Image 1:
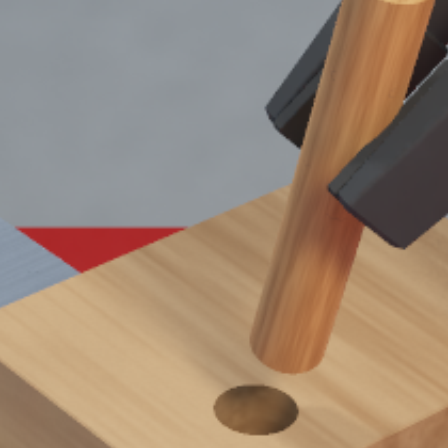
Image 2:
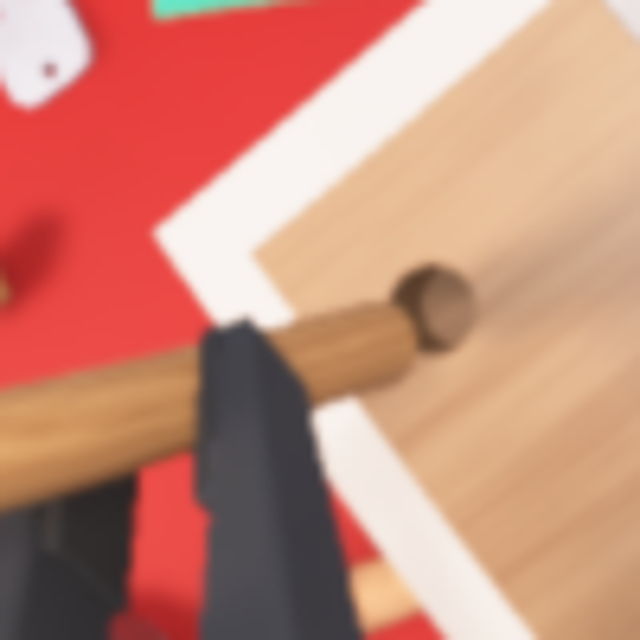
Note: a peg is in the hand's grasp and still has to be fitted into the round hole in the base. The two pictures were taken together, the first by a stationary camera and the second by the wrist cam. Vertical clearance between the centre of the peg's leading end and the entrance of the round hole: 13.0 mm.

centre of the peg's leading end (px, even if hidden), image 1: (285, 350)
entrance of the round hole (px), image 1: (256, 409)
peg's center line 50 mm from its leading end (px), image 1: (353, 120)
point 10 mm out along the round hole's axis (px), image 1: (259, 355)
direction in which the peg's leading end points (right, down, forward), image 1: [-0.16, 0.58, 0.80]
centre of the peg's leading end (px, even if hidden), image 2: (385, 341)
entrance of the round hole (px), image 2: (432, 309)
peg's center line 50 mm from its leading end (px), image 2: (119, 418)
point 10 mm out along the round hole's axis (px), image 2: (413, 312)
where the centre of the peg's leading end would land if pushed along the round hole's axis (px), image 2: (412, 335)
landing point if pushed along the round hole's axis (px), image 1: (281, 421)

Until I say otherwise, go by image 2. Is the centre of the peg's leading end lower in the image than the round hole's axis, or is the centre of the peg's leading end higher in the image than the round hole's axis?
lower

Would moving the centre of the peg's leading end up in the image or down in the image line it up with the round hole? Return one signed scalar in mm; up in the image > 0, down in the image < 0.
4

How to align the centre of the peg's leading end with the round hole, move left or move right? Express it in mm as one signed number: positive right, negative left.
3

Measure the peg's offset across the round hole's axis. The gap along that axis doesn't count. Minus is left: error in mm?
-3 mm

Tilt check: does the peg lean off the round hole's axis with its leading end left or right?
right

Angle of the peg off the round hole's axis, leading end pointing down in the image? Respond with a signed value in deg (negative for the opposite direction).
-6

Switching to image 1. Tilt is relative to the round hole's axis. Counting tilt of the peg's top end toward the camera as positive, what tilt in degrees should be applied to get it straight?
-16°

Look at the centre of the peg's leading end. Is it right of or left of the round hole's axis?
right

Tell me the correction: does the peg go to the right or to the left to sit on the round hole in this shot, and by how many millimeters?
To the left, 4 millimeters
